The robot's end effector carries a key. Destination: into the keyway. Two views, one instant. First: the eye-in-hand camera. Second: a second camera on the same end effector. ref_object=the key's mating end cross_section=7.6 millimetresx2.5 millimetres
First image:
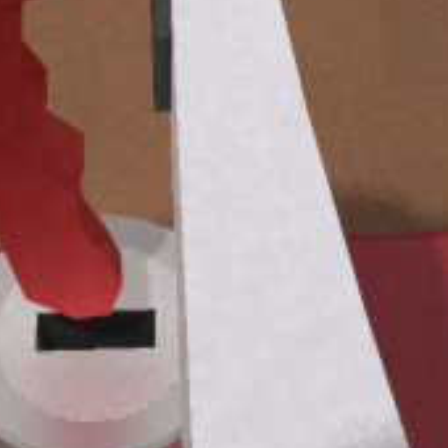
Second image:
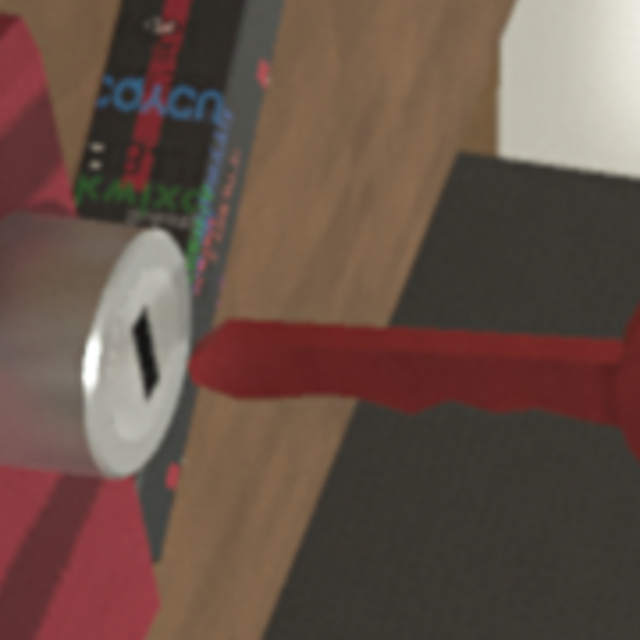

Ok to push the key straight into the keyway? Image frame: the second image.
Not yet. Swing the key's back end 4° toward the bottom of the picture and 6° to the far side, pivoting on its leading end. Then slide it straight in.
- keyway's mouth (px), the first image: (95, 330)
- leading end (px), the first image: (92, 299)
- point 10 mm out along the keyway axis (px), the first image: (81, 245)
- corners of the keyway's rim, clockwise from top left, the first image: (37, 313), (155, 309), (155, 348), (35, 352)
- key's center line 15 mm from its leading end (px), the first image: (39, 172)
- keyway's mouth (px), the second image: (145, 354)
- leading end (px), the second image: (195, 362)
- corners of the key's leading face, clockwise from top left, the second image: (198, 340), (205, 361), (193, 384), (185, 362)
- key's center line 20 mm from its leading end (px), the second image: (452, 377)
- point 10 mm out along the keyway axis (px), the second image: (278, 371)
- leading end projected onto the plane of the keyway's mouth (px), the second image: (145, 356)
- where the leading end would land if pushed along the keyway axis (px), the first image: (97, 330)
